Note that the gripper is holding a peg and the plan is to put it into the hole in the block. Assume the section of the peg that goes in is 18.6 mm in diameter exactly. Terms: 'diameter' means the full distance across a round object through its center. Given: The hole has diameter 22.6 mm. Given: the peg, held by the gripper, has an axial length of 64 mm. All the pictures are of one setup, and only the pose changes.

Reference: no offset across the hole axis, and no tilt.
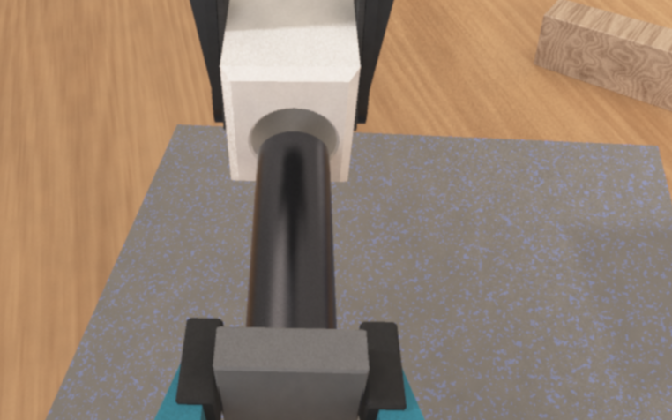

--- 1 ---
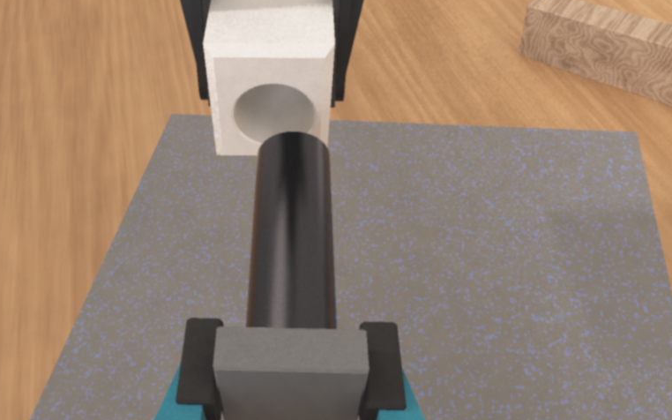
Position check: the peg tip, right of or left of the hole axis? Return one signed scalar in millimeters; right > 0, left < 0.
5.4
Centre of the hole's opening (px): (274, 117)
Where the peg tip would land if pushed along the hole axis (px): (293, 112)
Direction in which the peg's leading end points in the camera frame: [0.03, -0.75, 0.67]

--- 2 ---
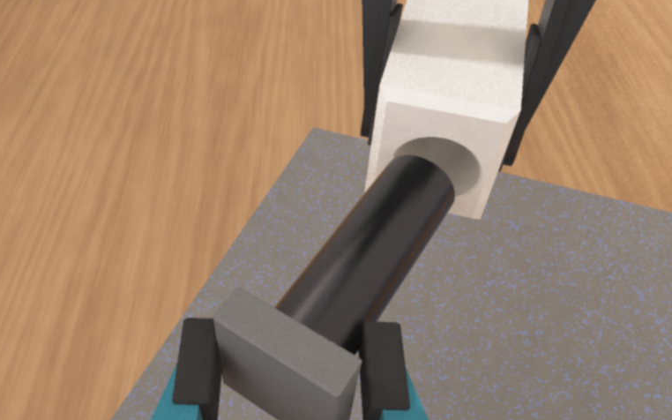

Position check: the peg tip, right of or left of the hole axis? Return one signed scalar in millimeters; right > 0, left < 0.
-3.1
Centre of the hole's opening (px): (434, 170)
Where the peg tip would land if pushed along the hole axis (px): (425, 153)
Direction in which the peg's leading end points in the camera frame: [0.57, -0.60, 0.56]

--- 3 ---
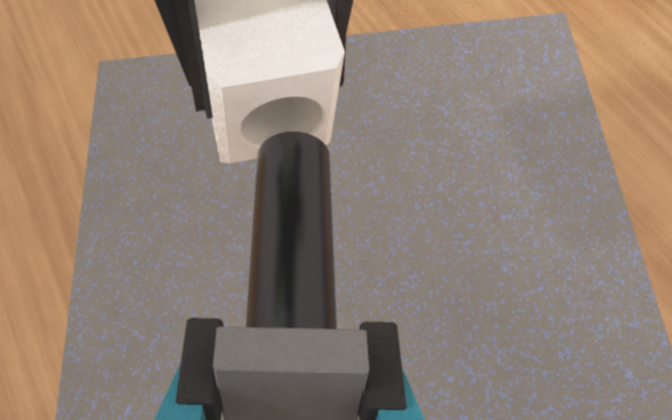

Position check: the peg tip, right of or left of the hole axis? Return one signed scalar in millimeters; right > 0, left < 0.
0.5
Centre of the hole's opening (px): (282, 124)
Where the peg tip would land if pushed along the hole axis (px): (282, 118)
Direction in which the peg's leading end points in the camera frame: [0.03, -0.75, 0.67]

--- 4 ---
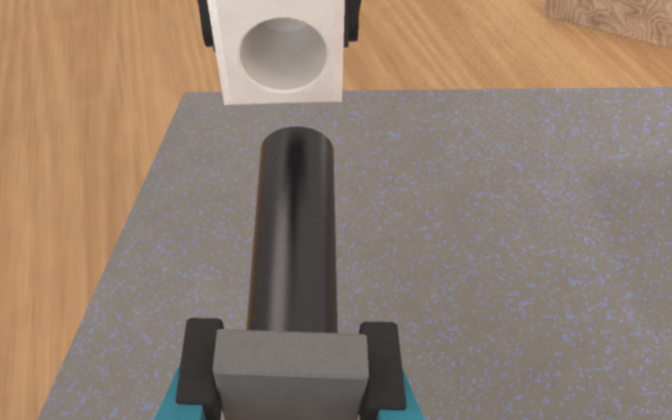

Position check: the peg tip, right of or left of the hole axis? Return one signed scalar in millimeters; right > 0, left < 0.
4.0
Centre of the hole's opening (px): (283, 57)
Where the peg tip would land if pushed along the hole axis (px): (297, 100)
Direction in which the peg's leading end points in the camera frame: [0.05, -0.77, 0.63]

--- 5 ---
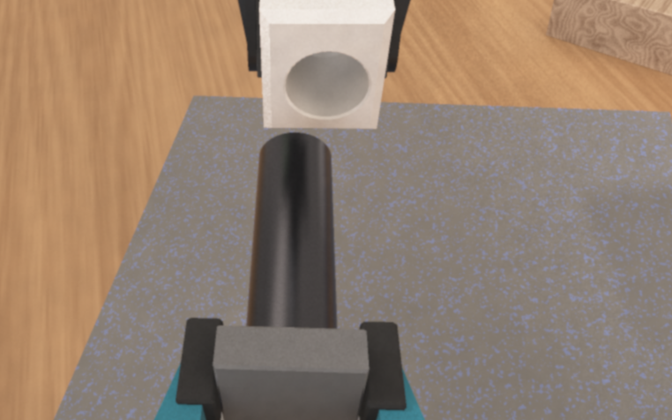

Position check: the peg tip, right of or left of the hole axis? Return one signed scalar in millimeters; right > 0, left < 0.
-8.7
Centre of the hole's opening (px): (327, 87)
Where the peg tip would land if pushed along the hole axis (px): (295, 104)
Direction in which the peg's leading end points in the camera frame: [0.04, -0.74, 0.67]

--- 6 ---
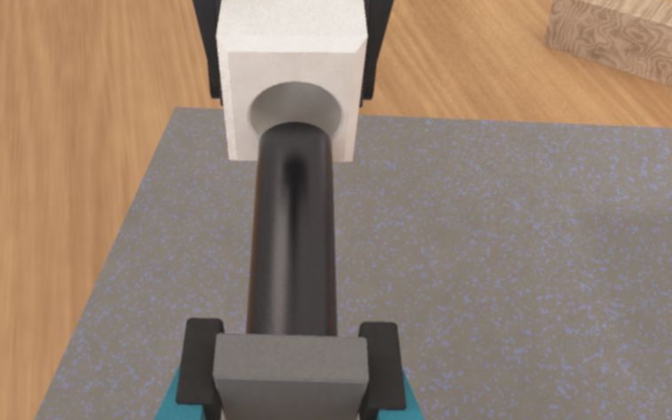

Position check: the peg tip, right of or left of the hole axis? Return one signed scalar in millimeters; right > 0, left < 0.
0.1
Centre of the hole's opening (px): (295, 119)
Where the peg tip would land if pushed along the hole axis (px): (295, 138)
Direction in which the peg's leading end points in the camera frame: [0.04, -0.80, 0.60]

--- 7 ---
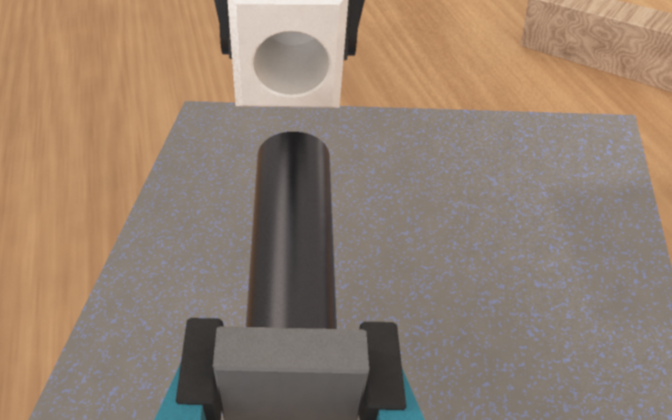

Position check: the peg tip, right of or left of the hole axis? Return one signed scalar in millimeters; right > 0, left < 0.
1.4
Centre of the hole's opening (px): (291, 65)
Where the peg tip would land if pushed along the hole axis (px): (295, 69)
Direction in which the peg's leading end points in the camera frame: [0.03, -0.75, 0.67]
